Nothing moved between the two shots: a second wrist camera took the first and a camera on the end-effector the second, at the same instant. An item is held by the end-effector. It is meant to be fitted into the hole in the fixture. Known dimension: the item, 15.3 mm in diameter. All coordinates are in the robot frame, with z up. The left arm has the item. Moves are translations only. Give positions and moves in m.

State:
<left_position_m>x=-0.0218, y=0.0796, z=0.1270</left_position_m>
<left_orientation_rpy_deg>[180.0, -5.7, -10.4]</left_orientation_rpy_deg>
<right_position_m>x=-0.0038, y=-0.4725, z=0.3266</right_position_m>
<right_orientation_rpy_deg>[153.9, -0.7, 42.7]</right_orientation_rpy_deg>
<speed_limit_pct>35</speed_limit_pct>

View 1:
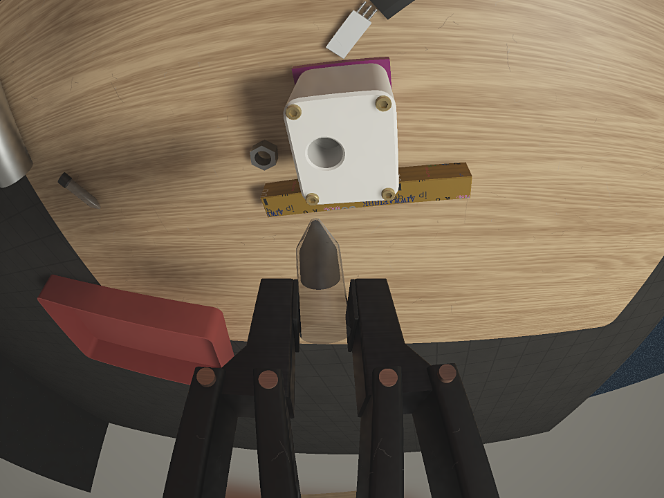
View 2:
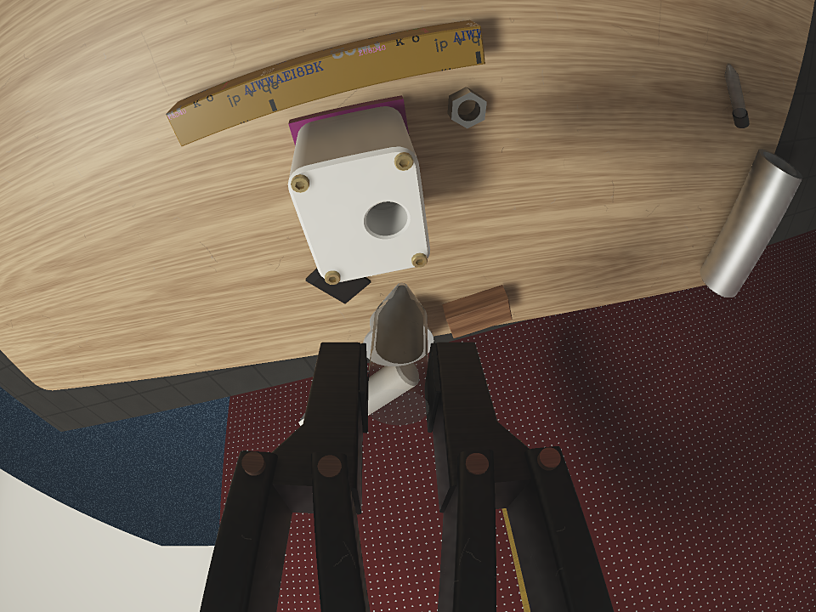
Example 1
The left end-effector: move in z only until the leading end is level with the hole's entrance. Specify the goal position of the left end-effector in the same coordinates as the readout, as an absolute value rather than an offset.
x=-0.0218, y=0.0796, z=0.0843
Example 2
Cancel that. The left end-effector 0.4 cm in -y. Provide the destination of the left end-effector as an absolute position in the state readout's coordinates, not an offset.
x=-0.0218, y=0.0756, z=0.1270
